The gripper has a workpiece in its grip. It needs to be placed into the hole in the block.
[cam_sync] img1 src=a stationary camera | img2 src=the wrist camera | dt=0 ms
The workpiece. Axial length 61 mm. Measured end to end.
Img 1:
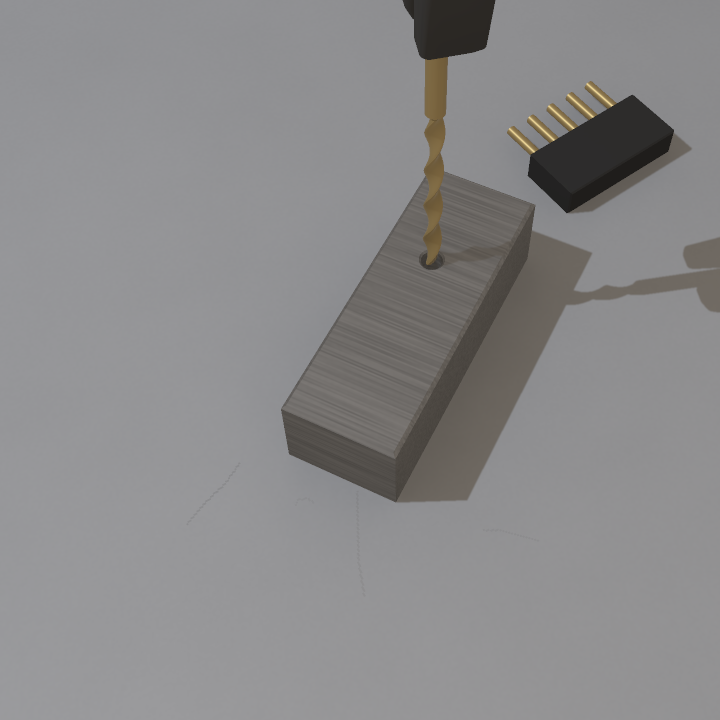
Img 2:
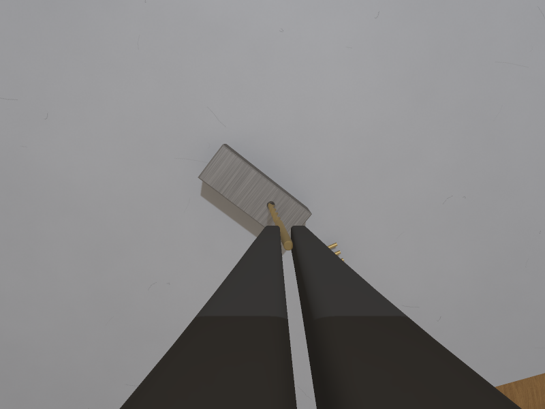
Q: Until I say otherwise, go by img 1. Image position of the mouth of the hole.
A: (431, 259)

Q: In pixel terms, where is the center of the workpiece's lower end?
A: (431, 258)

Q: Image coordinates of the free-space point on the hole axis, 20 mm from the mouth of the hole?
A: (434, 183)

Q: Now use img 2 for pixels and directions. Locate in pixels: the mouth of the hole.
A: (270, 205)

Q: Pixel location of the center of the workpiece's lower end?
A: (270, 205)

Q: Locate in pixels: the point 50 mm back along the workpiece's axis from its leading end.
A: (284, 235)

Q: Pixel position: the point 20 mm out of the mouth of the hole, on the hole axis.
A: (272, 214)

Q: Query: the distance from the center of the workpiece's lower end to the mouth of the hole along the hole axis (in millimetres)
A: 0.2 mm

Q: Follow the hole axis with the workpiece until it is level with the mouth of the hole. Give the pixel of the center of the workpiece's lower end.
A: (270, 205)

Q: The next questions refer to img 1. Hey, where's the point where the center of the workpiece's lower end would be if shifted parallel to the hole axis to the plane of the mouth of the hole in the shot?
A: (431, 259)

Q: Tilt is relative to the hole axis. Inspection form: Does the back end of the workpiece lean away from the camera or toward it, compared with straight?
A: The back end leans 3° away from the camera.

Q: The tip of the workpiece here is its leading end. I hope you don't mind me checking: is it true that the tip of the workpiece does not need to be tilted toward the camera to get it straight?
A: Yes

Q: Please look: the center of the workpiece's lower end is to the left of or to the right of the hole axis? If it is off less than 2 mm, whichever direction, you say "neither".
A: neither

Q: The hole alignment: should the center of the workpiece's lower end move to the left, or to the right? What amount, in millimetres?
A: 0.0 mm

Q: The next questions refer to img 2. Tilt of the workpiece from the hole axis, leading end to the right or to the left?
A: left

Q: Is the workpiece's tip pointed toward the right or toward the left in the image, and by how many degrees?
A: Toward the left, 3°
